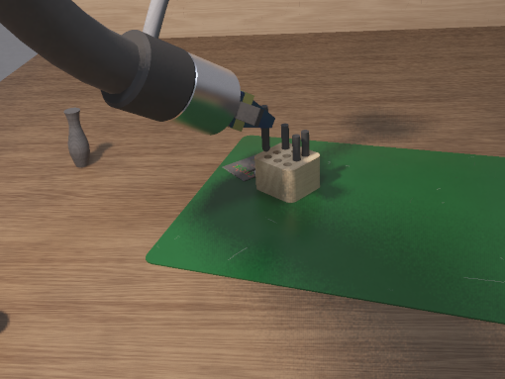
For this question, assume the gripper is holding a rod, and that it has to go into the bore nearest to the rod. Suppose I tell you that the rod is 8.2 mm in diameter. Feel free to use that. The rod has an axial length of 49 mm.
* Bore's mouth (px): [267, 156]
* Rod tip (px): [266, 151]
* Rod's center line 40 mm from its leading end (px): [264, 114]
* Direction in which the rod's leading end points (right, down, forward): [0.07, 0.92, 0.38]
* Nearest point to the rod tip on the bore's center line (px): [267, 150]
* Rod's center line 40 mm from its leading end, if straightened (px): [264, 115]
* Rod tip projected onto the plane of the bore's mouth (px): [266, 158]
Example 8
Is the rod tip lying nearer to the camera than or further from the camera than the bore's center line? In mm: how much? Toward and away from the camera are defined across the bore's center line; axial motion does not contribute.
Unclear from this view: probably between 8 mm nearer and 2 mm further. A closer look or another angle would help.
